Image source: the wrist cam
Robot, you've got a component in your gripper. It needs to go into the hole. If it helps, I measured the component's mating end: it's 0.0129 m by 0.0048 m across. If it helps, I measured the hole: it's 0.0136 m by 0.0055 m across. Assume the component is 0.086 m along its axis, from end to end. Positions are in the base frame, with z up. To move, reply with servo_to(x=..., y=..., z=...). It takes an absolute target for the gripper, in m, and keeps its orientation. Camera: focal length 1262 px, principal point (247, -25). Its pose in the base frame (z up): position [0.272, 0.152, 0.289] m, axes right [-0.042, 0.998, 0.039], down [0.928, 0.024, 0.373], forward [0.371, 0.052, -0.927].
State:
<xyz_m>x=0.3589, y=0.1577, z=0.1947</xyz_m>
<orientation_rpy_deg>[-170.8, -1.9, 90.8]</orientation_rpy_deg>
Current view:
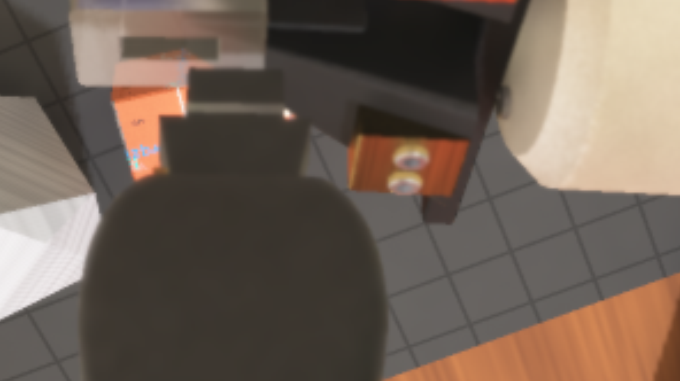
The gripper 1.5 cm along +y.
servo_to(x=0.3589, y=0.1727, z=0.1947)
